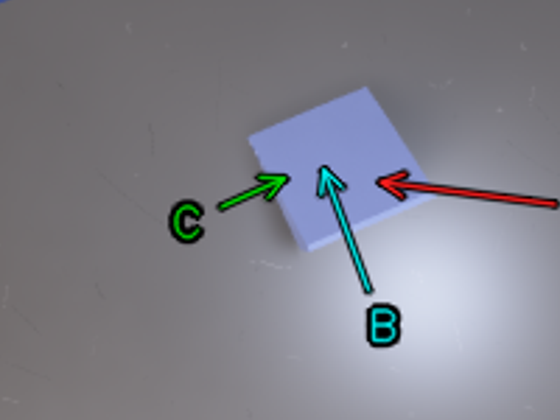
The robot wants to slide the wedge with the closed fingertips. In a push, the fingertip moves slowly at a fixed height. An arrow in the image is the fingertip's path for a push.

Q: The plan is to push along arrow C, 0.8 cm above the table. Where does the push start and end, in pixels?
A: From (221, 206) to (284, 178)

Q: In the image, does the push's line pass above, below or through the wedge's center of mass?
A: Above it

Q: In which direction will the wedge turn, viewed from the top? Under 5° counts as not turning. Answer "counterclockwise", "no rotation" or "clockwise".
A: clockwise
